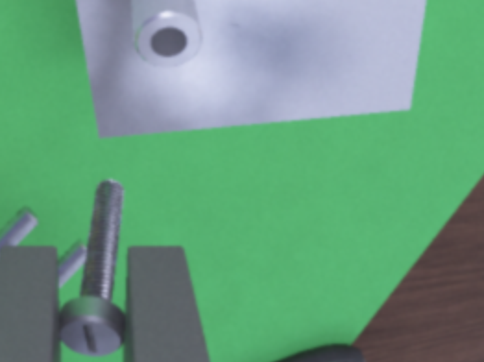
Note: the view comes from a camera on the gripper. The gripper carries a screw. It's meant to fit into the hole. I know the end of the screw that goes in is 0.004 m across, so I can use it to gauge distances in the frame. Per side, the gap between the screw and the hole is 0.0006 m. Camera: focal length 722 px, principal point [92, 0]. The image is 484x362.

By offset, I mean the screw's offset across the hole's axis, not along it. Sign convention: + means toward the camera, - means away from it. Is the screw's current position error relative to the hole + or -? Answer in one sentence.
The error is -.
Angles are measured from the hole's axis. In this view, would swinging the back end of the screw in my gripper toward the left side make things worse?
Yes
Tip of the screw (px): [110, 188]
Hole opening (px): [168, 42]
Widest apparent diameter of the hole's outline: 38 px
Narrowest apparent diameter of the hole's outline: 30 px
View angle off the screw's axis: 48°
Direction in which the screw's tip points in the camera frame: [0.12, -0.55, 0.83]
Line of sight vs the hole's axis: 37°
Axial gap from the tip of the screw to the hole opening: 11 mm
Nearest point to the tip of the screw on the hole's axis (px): [176, 94]
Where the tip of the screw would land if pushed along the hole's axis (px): [108, 133]
